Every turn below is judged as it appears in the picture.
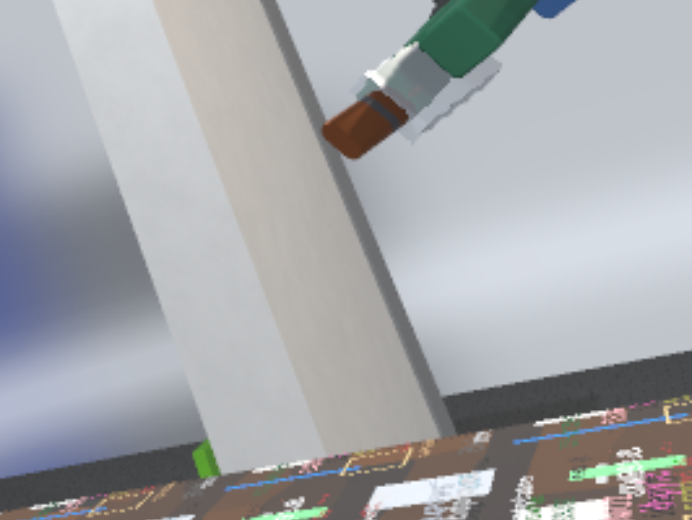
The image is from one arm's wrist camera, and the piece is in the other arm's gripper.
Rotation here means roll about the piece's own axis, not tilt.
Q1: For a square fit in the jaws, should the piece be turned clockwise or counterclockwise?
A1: clockwise
